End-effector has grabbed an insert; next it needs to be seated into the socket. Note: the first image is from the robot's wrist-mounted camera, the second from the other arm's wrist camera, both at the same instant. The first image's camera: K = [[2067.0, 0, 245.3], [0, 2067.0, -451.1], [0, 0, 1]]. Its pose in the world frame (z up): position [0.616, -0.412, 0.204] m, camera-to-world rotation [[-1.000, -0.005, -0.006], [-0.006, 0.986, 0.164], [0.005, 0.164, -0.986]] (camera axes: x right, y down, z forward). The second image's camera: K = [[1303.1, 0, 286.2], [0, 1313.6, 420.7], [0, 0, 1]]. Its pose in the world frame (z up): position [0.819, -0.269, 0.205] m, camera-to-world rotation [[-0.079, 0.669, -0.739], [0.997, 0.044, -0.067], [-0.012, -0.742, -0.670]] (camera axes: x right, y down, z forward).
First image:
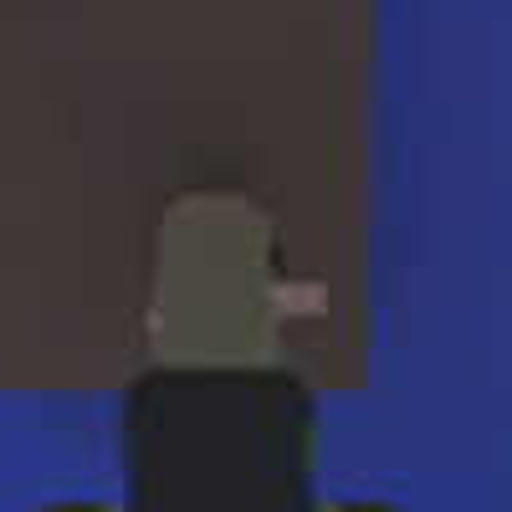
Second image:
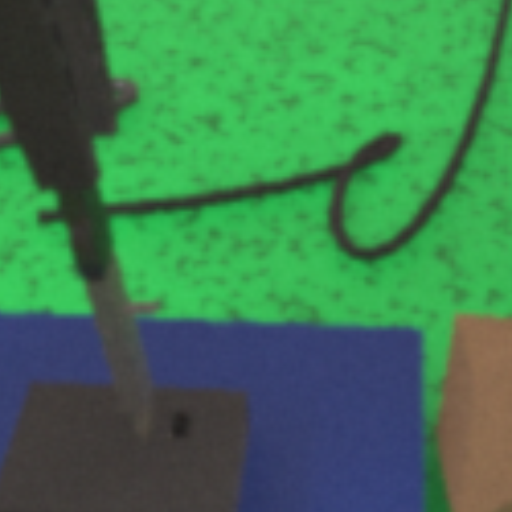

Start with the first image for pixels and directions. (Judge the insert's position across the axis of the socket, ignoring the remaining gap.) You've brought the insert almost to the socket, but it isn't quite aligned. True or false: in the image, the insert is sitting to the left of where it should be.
True

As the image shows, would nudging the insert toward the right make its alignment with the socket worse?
No

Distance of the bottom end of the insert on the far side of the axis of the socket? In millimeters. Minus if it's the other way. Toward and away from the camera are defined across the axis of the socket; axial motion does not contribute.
-6.7

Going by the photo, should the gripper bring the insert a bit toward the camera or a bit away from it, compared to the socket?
A bit away from the camera, 6.7 mm.

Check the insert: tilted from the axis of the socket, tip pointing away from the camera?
yes

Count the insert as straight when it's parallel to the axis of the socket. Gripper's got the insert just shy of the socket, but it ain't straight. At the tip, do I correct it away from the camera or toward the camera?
Toward

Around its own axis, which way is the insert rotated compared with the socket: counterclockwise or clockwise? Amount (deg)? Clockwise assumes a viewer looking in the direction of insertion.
0°

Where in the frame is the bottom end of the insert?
[215, 205]

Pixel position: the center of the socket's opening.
[243, 266]

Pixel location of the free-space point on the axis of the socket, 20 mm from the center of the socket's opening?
[244, 381]

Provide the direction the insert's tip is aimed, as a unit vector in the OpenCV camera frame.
[-0.02, -0.02, 1.00]

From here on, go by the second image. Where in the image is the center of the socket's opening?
[180, 424]

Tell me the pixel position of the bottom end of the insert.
[147, 428]

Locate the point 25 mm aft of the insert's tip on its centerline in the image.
[119, 335]

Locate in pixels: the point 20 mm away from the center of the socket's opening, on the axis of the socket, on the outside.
[174, 351]

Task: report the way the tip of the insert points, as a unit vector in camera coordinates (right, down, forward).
[0.15, 0.75, 0.64]

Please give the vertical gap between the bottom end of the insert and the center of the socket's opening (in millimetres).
0.9

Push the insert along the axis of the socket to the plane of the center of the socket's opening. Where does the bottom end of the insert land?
[147, 432]

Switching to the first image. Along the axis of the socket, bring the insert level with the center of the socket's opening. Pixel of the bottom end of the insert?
[215, 201]

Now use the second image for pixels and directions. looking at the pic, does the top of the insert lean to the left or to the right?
left
